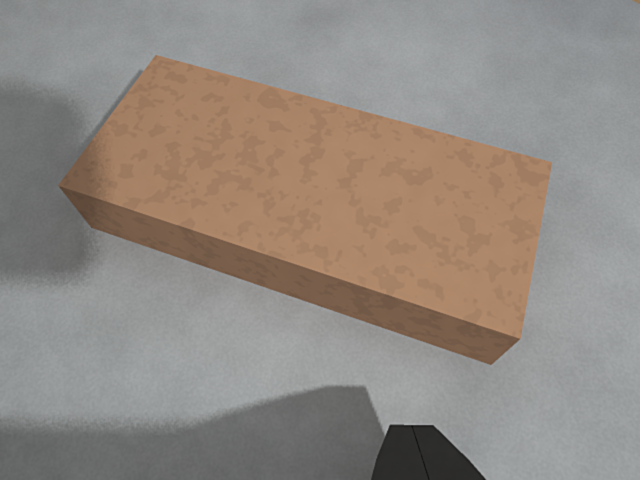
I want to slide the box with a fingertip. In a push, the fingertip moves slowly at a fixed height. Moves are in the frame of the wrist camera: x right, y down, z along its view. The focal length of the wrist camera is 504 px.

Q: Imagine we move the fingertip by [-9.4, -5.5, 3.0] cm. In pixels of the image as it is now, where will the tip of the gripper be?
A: [22, 180]

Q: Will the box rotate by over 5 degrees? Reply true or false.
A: false

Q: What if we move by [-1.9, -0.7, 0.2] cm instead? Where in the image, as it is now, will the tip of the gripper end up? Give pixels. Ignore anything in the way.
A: [313, 404]
